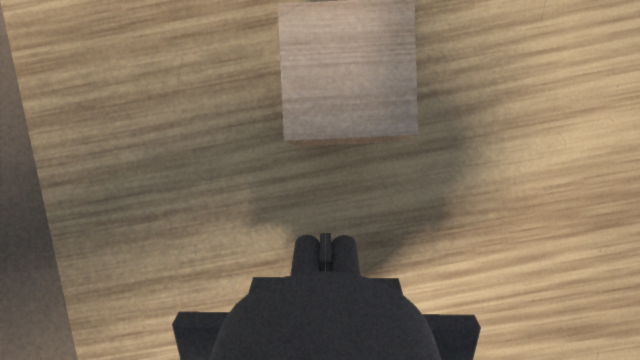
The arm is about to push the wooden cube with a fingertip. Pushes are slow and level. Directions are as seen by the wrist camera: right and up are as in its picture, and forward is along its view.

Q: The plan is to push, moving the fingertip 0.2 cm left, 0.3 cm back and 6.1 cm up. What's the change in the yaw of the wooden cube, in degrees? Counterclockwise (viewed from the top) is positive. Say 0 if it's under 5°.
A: -13

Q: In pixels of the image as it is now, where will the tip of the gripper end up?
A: [320, 107]

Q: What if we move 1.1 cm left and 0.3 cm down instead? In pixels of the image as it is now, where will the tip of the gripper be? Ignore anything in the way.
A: [300, 256]

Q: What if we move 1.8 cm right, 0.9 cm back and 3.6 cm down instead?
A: [371, 342]

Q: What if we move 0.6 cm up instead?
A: [324, 236]

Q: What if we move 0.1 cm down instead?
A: [325, 251]
